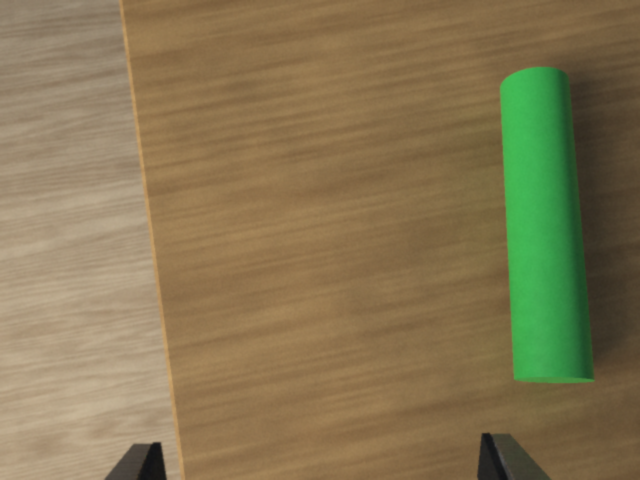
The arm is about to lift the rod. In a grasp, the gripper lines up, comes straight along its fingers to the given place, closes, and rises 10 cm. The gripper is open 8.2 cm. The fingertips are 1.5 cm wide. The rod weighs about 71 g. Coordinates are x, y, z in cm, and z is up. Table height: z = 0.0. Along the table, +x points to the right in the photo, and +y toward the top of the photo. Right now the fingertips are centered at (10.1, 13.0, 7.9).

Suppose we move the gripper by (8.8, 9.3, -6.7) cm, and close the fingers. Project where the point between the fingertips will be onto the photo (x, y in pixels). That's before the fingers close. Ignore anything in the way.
(534, 208)

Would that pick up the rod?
Yes.
